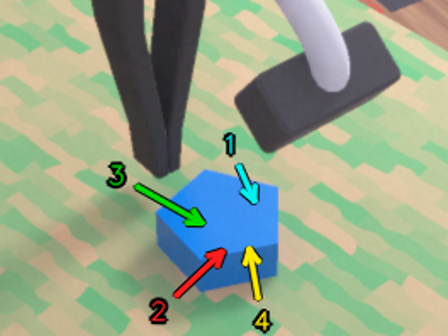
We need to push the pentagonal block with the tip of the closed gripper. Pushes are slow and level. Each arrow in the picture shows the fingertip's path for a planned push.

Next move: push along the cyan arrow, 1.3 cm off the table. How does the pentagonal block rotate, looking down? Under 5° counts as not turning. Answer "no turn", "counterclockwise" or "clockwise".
clockwise
